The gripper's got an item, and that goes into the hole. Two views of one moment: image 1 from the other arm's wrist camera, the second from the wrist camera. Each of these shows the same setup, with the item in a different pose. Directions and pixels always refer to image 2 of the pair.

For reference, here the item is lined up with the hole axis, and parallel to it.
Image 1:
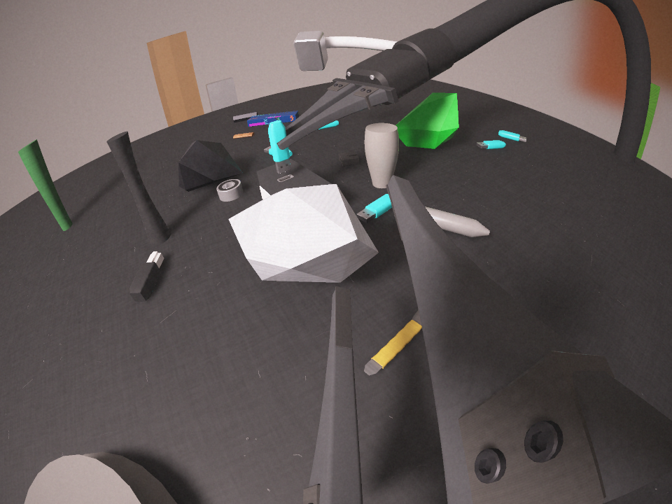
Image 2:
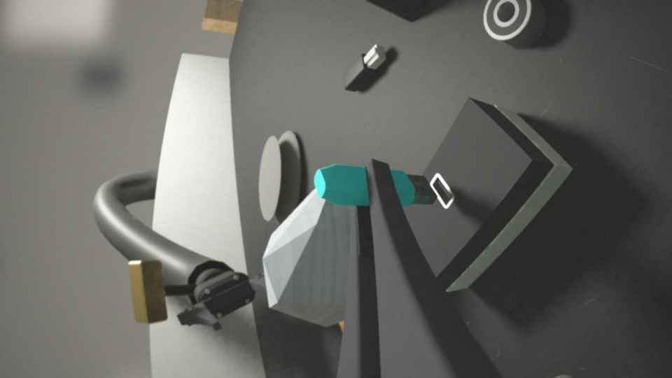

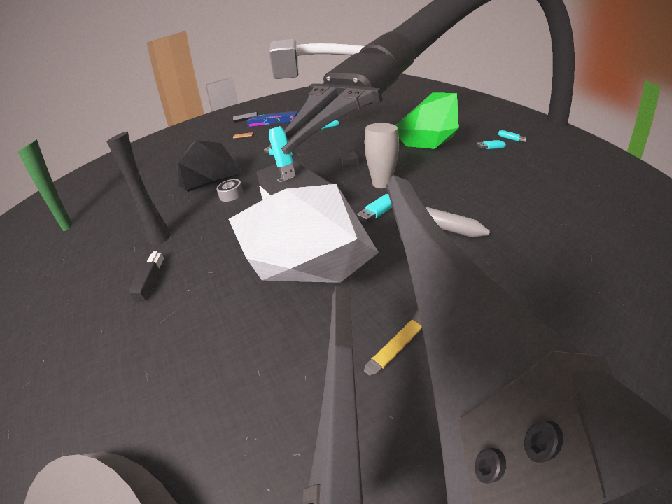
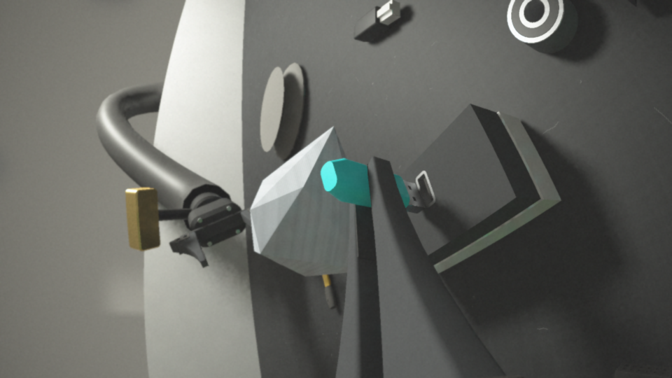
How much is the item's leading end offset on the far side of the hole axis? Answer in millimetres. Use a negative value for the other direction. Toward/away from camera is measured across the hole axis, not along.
3.2

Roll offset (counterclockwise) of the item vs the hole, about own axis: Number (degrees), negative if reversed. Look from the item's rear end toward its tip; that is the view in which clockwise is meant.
4

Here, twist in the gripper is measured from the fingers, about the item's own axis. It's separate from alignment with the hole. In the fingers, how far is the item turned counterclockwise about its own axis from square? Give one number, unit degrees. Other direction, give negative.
-13

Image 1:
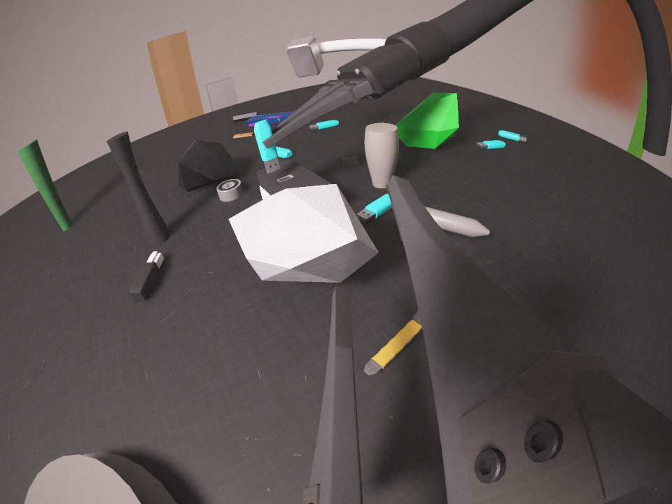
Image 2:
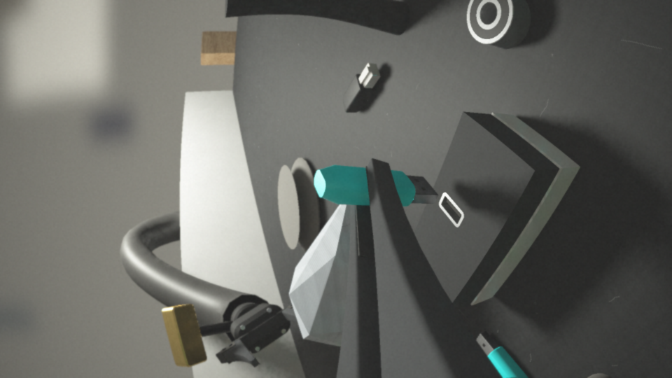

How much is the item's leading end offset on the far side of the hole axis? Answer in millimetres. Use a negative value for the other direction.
2.1

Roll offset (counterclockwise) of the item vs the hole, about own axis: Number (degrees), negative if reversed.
0

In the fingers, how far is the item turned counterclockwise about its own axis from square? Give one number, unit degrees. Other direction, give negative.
5

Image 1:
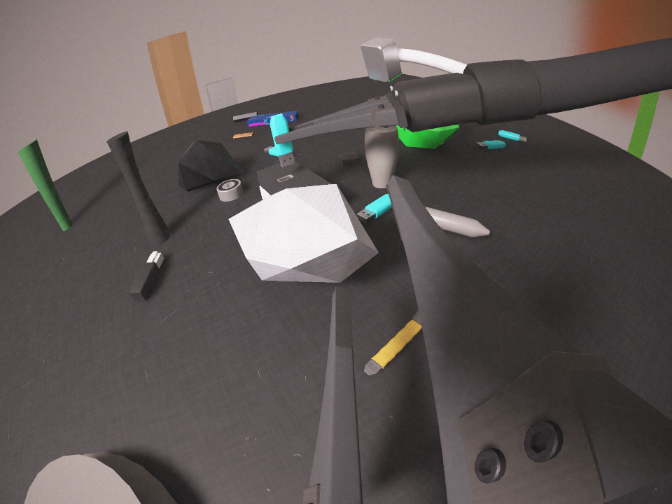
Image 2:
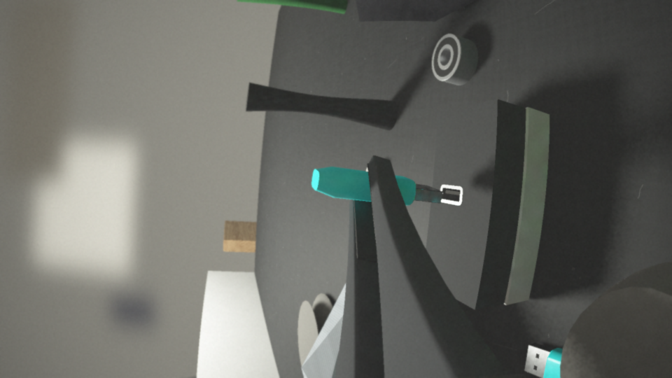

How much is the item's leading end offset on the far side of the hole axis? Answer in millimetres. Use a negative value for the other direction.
-4.8

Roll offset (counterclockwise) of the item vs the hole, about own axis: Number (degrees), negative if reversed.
-8

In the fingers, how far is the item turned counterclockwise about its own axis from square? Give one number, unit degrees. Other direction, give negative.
30

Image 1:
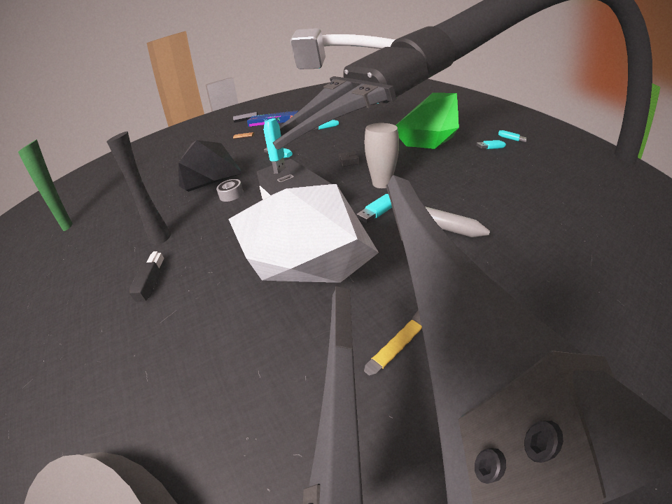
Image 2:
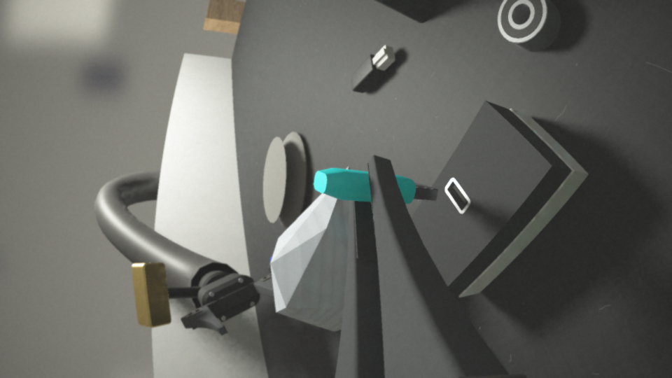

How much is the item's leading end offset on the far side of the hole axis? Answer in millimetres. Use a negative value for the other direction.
6.2

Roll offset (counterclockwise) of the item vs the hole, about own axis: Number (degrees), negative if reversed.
31

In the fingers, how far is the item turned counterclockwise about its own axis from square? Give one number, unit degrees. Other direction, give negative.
31
